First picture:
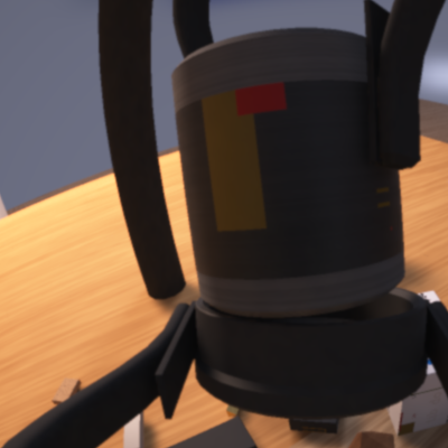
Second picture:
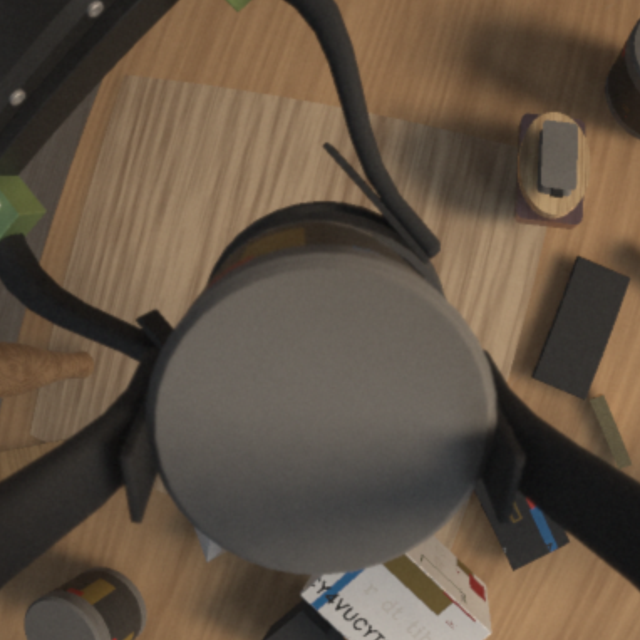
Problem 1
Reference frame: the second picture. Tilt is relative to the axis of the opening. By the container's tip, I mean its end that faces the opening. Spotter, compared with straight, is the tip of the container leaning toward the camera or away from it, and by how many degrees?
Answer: Away from the camera, 8°
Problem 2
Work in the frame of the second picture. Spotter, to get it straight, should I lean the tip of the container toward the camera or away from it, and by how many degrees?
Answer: Toward the camera, 8°
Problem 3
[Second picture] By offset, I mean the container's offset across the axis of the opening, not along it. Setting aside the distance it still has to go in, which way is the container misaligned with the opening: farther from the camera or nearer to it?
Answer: Nearer
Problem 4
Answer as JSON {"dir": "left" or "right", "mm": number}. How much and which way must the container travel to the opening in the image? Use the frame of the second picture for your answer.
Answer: {"dir": "right", "mm": 3}
